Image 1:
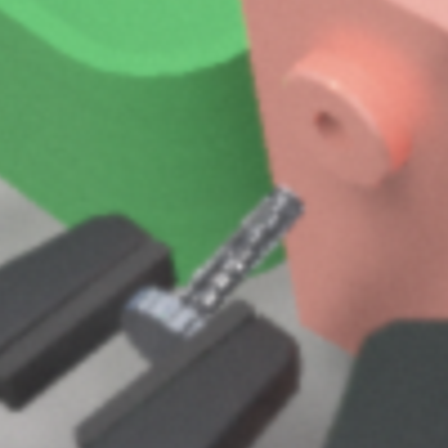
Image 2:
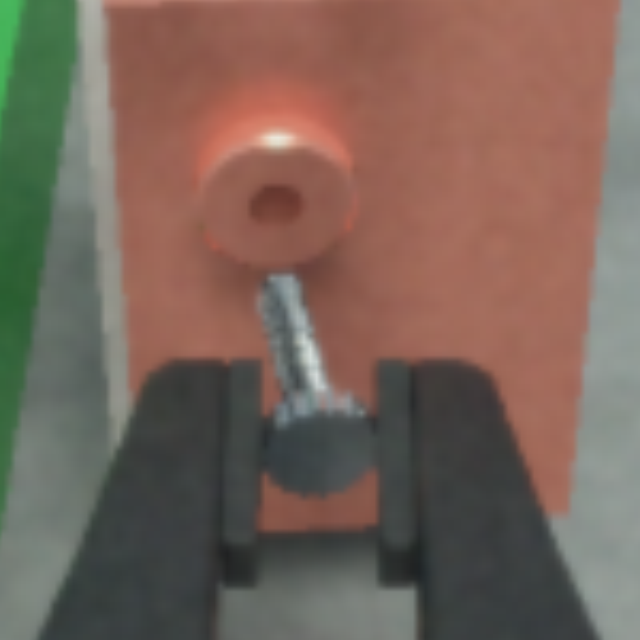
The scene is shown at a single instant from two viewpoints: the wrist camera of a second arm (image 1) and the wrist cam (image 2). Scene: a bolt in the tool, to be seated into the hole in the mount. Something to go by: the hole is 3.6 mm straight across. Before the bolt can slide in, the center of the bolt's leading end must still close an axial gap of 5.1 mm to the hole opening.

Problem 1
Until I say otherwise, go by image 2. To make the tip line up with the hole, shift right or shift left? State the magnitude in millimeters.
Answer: Right, 0.5 mm

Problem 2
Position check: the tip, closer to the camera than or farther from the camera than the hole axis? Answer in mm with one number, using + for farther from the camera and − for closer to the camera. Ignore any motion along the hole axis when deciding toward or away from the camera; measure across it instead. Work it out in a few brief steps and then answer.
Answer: Image 2: tip at x=278, y=291, hole at x=276, y=206
Image 1: tip at x=290, y=200, hole at x=332, y=131
Let g be the gap along the axis, d the offset away from image 2's camera, and s the offset to the right in image 2
s ≈ -0.5 mm
In image 2 it looks 5.5 mm out along the axis: 0.59 g + 0.81 d = 5.5
In image 1 it looks 5.8 mm out along the axis: 0.88 g + 0.36 d - 0.31 s = 5.8
Solving: g = 5.2 mm, d = 3.0 mm
So: 3.0
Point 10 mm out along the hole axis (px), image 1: x=243, y=213
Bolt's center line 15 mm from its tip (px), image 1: x=167, y=334
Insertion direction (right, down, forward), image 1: [0.62, -0.63, 0.48]
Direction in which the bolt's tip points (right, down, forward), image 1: [0.54, -0.67, 0.51]
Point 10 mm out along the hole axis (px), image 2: x=287, y=299
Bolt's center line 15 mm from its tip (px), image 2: x=318, y=442
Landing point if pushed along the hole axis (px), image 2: x=273, y=244
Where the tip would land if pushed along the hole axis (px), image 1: x=335, y=158

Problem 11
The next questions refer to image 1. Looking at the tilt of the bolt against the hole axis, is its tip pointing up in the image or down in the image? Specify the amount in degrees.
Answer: Up, 4°
